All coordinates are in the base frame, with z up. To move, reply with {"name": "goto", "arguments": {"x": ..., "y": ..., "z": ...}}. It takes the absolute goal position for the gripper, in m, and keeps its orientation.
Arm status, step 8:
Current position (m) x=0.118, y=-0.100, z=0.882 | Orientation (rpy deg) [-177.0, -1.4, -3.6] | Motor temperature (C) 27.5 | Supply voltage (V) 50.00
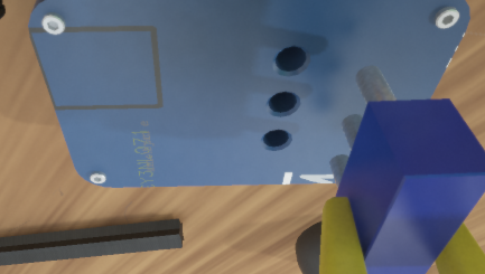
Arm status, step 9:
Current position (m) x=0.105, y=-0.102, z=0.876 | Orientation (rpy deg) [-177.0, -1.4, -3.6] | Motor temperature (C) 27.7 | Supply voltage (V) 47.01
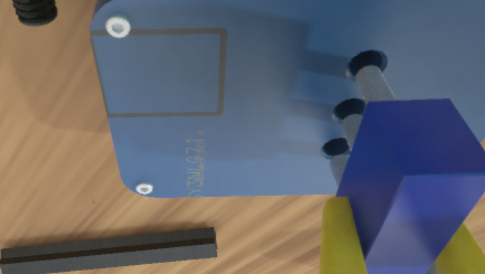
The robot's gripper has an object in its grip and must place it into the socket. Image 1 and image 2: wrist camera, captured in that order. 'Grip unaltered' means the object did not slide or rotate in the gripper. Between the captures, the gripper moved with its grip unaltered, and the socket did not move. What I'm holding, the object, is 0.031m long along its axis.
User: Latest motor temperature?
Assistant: 27.7 C

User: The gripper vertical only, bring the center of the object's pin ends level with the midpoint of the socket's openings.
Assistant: {"name": "goto", "arguments": {"x": 0.105, "y": -0.102, "z": 0.874}}

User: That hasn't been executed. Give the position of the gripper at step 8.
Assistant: x=0.118, y=-0.100, z=0.882
